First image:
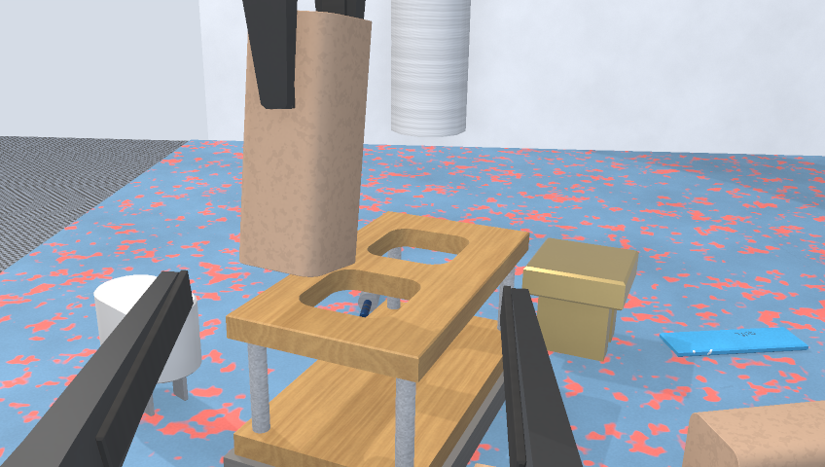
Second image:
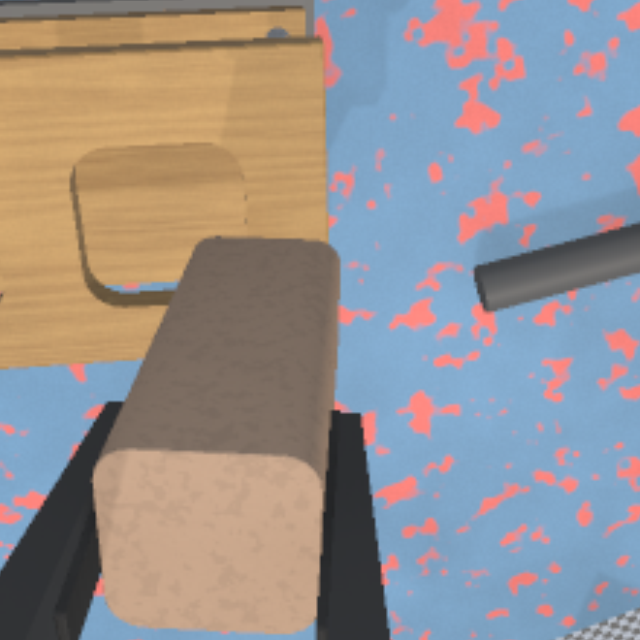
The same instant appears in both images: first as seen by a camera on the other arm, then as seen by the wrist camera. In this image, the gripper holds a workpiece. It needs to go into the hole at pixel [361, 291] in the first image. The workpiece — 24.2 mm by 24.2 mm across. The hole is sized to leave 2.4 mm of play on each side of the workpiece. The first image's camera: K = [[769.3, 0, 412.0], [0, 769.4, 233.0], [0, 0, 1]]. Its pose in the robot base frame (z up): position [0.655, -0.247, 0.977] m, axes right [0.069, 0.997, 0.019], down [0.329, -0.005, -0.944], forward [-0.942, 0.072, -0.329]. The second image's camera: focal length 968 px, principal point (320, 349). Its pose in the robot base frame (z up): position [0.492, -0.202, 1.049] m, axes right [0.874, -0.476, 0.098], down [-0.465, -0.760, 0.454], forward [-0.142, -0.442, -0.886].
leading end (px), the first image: (298, 261)
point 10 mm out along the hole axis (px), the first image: (361, 258)
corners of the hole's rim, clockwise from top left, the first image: (289, 302), (340, 266), (428, 282), (386, 321)
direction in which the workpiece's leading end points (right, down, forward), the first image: [-0.08, 0.98, 0.20]
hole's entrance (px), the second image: (162, 228)
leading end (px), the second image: (266, 306)
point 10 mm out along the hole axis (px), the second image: (159, 249)
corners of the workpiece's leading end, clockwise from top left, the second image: (190, 234), (341, 240), (337, 373), (196, 368)
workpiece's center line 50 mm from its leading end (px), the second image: (225, 479)
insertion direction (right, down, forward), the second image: [-0.10, -0.45, 0.89]
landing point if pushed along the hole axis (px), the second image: (262, 275)
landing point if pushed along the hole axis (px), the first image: (300, 308)

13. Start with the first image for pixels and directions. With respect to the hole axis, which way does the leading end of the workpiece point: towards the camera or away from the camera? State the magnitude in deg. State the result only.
towards, 7.2°

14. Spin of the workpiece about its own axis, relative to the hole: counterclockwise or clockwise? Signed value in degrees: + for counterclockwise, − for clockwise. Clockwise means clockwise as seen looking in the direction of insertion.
-2.6

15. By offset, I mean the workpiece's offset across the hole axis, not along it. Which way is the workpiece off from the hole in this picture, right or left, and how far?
Left, 16.8 mm

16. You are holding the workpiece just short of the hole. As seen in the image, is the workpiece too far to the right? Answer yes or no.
No

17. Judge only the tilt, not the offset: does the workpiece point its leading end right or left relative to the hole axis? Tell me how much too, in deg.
left, 4.4°

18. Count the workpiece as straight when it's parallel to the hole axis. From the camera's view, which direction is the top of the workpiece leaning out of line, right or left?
Right

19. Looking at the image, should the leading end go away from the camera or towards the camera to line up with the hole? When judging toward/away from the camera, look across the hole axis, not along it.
away

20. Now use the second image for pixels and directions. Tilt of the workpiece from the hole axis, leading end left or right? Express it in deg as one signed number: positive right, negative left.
8.4
